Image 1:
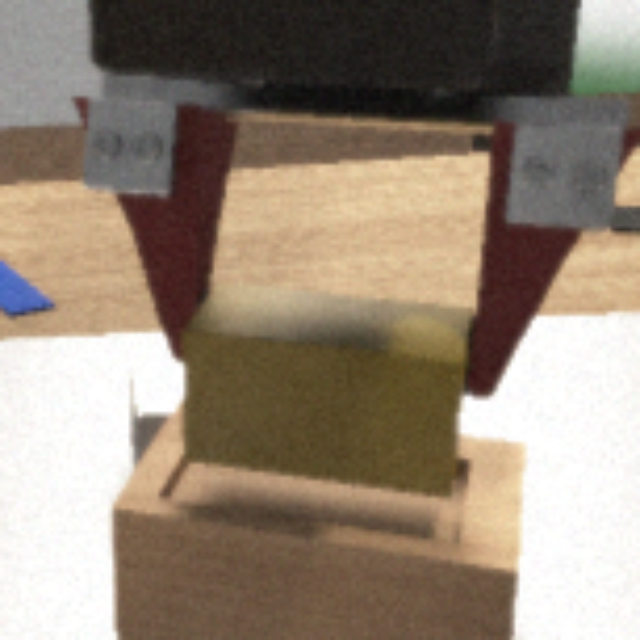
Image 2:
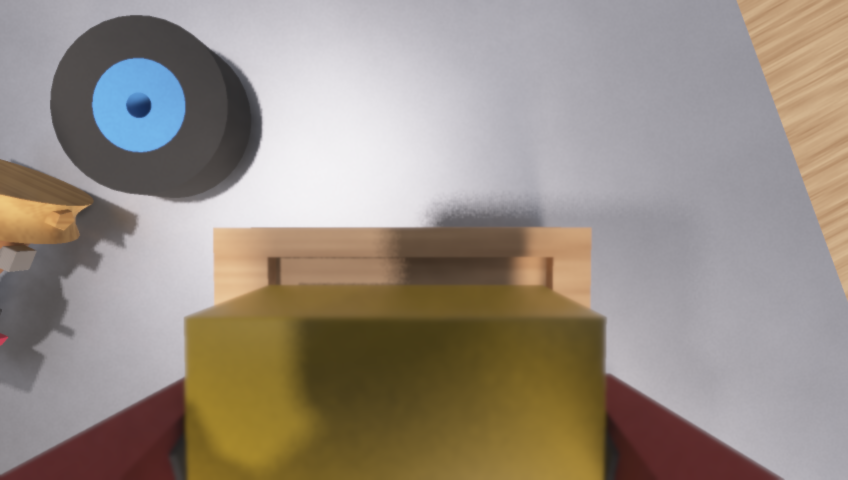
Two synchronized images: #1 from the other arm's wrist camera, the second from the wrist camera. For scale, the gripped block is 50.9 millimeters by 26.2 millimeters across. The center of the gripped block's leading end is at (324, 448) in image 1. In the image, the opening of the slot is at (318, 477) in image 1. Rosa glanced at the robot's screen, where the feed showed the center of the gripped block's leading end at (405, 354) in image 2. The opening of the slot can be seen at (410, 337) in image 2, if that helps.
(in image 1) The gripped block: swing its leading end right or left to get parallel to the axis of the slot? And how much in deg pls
0.0°

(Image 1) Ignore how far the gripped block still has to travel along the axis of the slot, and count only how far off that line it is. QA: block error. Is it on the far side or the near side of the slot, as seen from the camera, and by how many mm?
Far side, 1.5 mm

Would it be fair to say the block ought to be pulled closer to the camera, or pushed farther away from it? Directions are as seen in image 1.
pulled
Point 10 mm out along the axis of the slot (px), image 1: (320, 432)
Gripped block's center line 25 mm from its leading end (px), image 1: (330, 331)
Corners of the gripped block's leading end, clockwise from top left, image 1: (216, 403), (461, 435), (450, 500), (183, 461)
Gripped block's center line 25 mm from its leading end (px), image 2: (396, 414)
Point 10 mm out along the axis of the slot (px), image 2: (408, 352)
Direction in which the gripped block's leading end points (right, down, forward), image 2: [0.00, -0.03, 1.00]
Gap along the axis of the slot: 5.8 mm
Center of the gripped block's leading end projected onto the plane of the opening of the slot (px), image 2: (406, 345)
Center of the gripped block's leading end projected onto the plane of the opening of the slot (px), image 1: (323, 474)
